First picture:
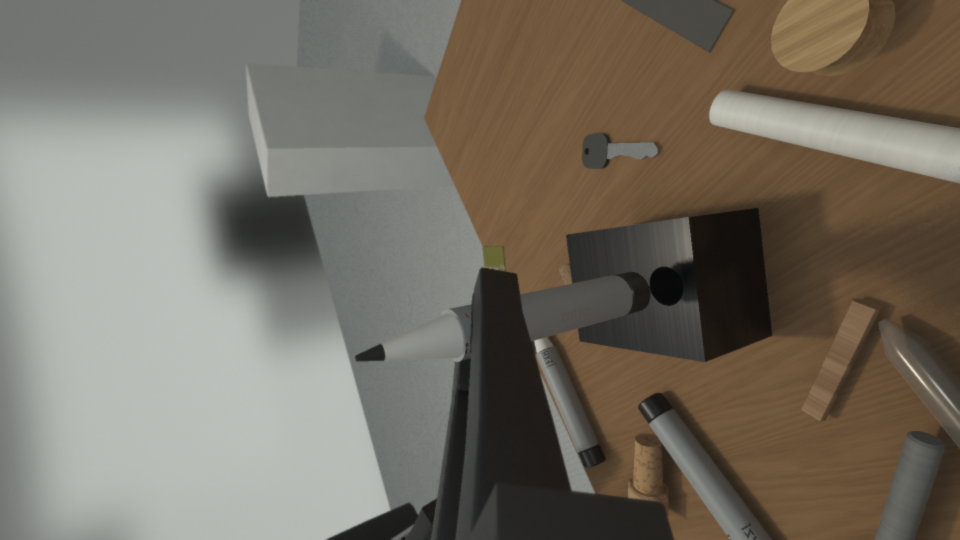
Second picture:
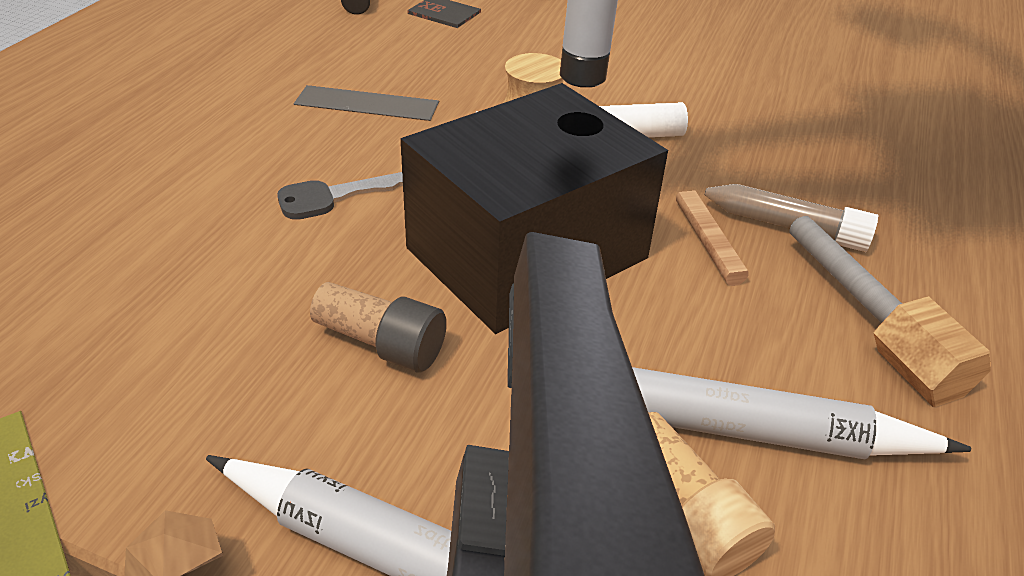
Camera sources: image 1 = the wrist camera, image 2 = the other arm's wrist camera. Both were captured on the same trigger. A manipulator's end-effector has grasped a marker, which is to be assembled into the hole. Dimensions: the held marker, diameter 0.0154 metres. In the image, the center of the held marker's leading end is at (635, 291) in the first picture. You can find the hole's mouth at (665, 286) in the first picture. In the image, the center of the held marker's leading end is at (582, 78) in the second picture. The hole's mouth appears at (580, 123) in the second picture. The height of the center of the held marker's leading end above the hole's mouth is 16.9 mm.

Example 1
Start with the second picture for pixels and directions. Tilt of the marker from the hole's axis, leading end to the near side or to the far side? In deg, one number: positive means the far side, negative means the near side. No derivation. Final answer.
-2
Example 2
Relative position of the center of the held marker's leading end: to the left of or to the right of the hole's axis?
left
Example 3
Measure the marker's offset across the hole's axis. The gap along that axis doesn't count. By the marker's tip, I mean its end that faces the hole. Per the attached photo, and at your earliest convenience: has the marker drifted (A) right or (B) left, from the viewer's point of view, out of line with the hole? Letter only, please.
B
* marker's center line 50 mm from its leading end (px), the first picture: (532, 316)
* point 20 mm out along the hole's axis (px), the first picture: (630, 294)
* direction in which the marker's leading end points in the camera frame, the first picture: [0.84, -0.14, 0.52]
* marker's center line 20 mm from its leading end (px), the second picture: (590, 19)
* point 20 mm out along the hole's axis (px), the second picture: (586, 70)
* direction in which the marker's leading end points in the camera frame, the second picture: [-0.07, 0.77, 0.64]
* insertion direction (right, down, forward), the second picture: [-0.04, 0.75, 0.66]
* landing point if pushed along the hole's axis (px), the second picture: (577, 123)
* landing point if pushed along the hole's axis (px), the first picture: (664, 284)
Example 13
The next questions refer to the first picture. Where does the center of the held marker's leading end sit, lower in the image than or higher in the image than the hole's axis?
higher
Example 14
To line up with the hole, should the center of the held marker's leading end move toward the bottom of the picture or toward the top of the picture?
down
